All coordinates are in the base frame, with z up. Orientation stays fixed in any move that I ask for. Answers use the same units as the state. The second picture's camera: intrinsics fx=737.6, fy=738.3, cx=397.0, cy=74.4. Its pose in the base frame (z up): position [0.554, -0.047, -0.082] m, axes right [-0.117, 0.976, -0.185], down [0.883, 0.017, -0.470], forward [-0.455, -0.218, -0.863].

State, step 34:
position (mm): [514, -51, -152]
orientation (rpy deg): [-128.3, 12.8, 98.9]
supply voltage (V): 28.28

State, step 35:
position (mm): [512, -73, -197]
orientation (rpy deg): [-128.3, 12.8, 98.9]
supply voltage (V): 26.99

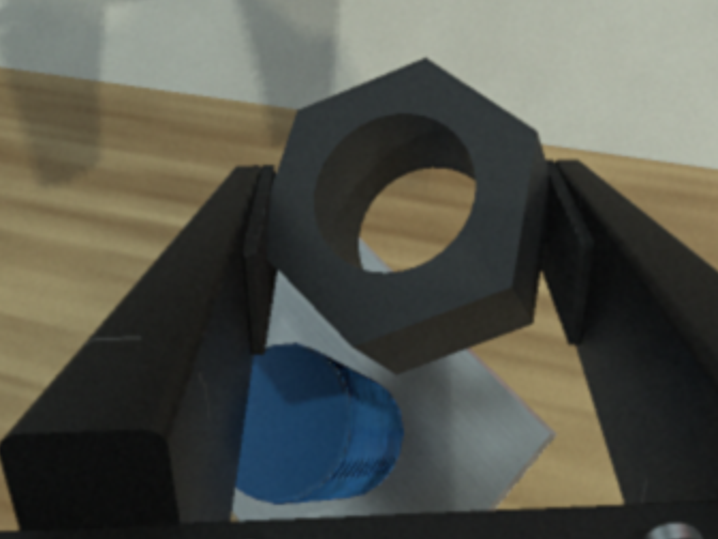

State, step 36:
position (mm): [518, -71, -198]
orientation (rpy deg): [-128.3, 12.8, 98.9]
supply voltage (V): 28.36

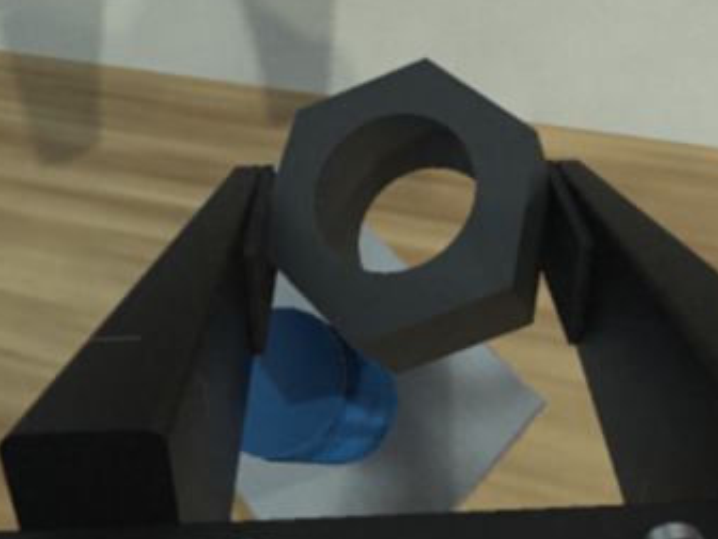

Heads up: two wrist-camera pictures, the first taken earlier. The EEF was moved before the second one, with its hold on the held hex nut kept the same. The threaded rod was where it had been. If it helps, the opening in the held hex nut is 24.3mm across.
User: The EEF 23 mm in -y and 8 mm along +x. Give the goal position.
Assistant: [526, -94, -198]

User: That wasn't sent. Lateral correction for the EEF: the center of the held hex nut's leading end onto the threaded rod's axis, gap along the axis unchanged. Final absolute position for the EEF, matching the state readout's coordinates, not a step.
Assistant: [542, -94, -198]
